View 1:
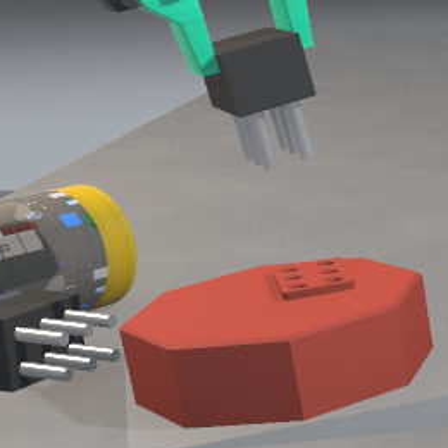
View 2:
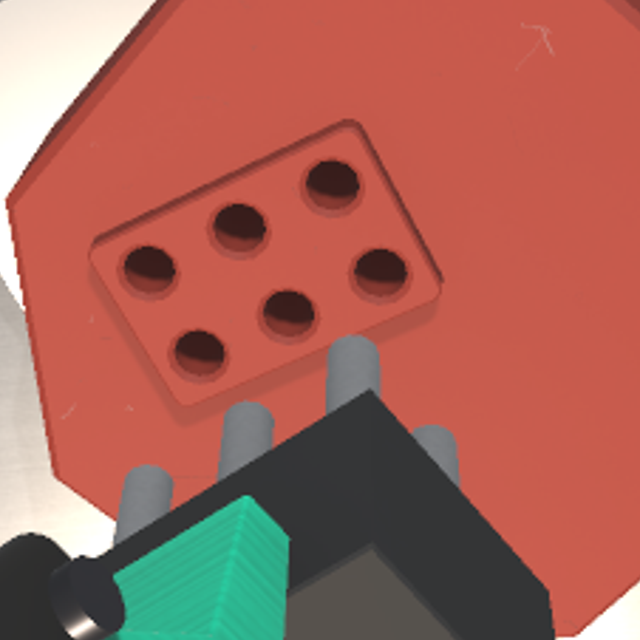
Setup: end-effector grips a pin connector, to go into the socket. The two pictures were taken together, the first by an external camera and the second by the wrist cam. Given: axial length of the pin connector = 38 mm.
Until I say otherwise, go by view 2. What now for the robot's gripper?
Tilt the pin connector's rear end 4° left and 5° closer to the camera, pivoting on its leading end. Roll it 9° clockwise, as seen from its rear end. Shift the pin connector 6.6 mm left. Then guide it straight in.
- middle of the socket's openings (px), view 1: (312, 273)
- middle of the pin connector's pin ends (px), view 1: (279, 157)
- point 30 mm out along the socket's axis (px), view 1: (296, 184)
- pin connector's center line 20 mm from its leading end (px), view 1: (261, 96)
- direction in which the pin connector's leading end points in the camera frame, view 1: [0.21, 0.90, 0.37]
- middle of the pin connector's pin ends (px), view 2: (288, 465)
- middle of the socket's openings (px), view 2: (263, 273)
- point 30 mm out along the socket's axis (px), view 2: (232, 398)
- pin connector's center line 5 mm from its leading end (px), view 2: (286, 498)
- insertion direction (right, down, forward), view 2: [0.08, -0.40, 0.91]
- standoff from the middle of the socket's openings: 40.4 mm
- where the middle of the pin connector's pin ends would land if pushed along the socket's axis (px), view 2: (320, 285)
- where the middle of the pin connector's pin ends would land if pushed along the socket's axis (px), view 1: (301, 279)
